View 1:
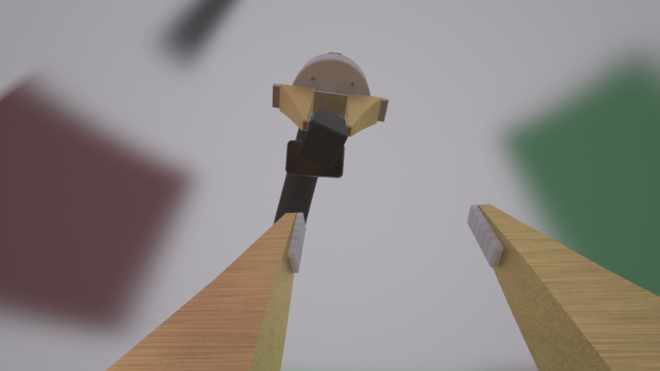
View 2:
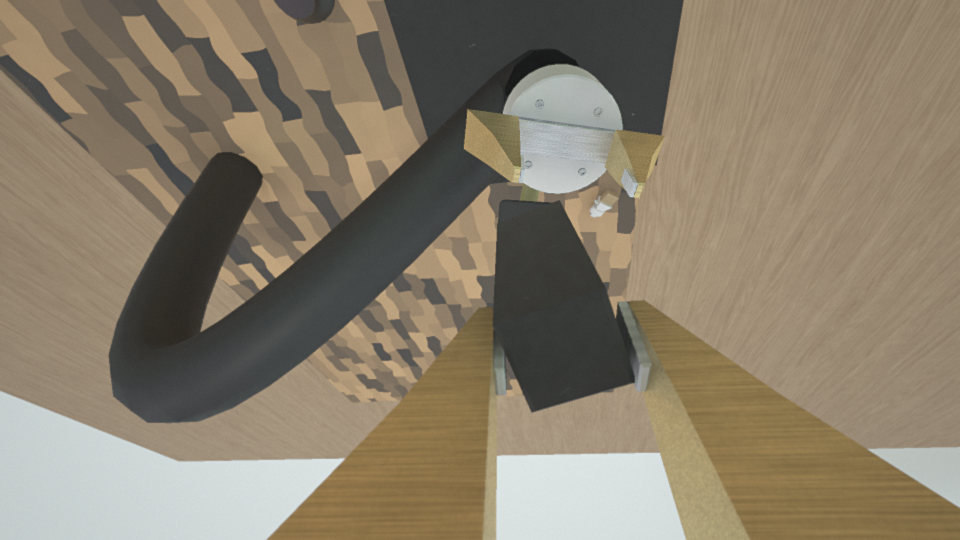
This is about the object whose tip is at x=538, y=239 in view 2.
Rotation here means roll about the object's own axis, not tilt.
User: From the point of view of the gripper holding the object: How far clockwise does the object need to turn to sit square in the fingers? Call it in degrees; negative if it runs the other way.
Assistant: 18
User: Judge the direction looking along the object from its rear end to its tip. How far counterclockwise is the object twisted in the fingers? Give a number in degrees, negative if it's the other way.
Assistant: 18
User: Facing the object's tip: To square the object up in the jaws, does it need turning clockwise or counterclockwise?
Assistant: Counterclockwise
